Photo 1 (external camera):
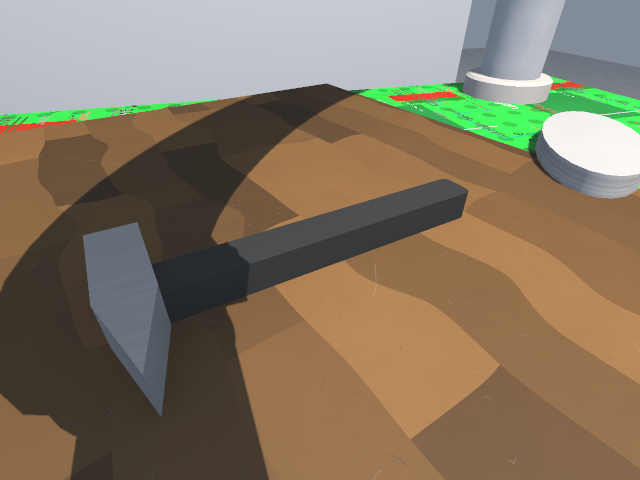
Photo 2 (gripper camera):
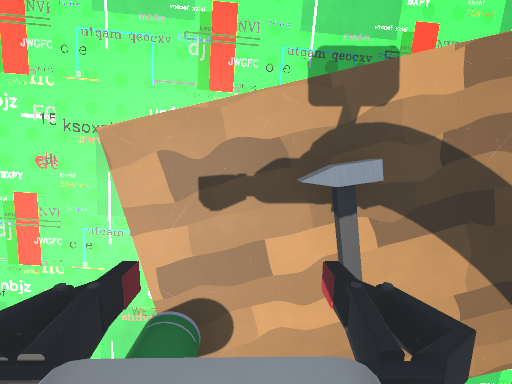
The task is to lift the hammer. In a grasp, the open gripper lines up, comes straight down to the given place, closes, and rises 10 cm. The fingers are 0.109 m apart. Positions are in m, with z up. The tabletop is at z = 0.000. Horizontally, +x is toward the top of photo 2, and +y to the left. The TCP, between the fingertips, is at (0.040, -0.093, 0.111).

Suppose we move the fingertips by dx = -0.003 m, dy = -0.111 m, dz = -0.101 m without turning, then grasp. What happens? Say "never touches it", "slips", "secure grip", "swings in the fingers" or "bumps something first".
secure grip
